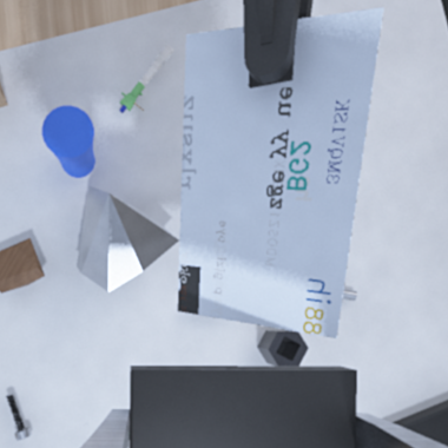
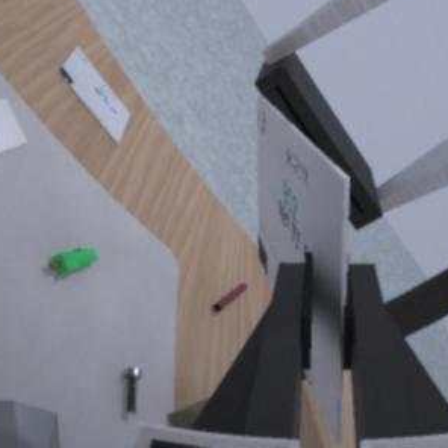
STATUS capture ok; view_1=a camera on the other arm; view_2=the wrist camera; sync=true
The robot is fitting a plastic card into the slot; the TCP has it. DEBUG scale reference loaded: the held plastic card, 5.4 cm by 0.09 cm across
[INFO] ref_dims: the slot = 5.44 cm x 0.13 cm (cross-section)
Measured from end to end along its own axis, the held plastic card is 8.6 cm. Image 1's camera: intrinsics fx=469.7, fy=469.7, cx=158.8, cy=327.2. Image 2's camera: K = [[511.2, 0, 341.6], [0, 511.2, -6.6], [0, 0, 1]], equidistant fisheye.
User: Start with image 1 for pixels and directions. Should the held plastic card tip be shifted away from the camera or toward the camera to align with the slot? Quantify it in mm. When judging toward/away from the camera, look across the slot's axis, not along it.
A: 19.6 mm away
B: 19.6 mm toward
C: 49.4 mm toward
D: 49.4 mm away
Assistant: B
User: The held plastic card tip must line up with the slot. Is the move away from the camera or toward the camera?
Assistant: toward
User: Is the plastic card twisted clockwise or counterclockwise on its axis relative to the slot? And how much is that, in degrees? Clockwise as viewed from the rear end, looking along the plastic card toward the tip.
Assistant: 33.8 degrees clockwise
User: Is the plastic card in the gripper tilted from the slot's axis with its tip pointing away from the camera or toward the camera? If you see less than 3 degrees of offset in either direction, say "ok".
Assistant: away
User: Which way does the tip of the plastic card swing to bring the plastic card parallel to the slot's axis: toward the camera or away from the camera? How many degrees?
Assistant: 16.2 degrees toward
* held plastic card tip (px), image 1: (250, 323)
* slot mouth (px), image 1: (241, 367)
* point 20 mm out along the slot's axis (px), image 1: (242, 298)
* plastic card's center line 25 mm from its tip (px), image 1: (257, 247)
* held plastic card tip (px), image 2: (258, 178)
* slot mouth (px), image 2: (321, 154)
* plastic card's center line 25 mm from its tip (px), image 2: (272, 206)
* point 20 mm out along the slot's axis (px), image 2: (322, 180)
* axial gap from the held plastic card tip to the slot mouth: 12.5 mm
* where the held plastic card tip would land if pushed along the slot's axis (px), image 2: (262, 162)
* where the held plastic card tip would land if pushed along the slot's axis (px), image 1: (250, 361)
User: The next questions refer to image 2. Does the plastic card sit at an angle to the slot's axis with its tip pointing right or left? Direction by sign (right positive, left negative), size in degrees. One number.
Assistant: -13.4
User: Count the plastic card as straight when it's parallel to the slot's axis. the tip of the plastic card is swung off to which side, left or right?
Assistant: left
